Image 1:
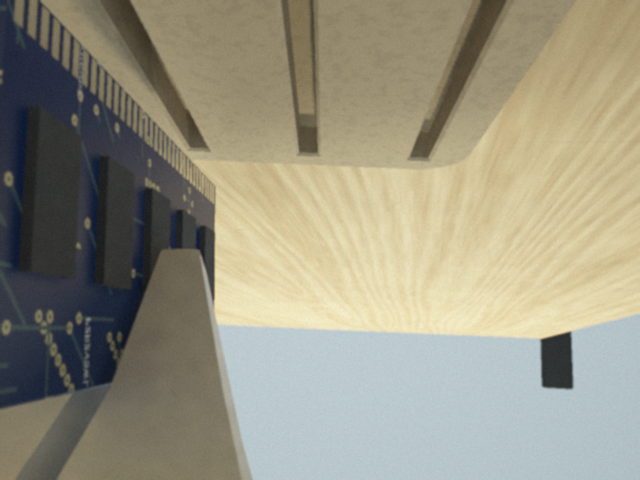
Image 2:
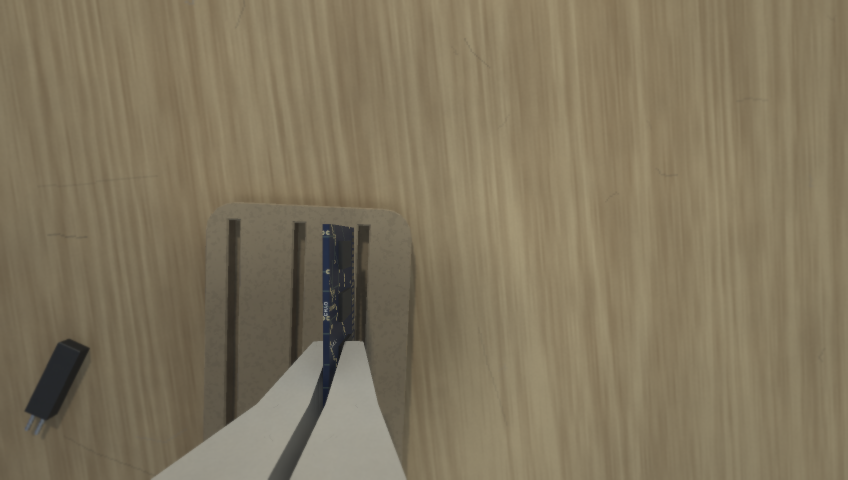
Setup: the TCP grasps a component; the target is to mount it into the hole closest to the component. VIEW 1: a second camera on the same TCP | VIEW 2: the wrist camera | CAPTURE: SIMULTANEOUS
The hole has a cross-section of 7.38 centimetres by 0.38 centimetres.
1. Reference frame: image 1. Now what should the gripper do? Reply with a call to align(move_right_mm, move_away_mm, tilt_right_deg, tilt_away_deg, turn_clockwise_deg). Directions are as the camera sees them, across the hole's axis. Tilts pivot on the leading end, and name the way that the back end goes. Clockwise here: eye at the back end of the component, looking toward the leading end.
align(-1.8, 0.0, -5, -2, 3)
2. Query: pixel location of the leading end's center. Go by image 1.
(151, 123)
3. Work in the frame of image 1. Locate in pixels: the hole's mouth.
(145, 57)
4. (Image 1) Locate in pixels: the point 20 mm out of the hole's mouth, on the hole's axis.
(128, 196)
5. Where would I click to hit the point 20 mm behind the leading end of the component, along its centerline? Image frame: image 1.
(147, 269)
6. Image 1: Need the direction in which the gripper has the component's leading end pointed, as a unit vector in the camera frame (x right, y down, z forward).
[-0.02, -0.99, 0.16]
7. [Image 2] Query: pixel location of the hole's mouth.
(359, 331)
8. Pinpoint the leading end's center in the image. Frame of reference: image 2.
(351, 337)
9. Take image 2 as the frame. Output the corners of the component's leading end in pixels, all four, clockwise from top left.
(349, 232), (354, 232), (354, 442), (349, 442)
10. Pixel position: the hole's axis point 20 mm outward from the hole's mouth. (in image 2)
(353, 350)
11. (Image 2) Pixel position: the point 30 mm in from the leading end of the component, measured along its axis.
(329, 368)
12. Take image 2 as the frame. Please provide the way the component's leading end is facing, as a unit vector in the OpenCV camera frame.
[0.00, 0.00, 1.00]
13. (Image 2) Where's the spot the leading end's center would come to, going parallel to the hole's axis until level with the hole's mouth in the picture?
(355, 329)
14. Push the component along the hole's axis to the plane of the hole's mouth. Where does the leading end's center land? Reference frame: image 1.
(158, 60)
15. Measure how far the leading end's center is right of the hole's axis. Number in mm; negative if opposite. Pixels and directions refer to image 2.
-2
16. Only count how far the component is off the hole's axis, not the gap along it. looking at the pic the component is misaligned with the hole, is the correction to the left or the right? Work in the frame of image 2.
to the right
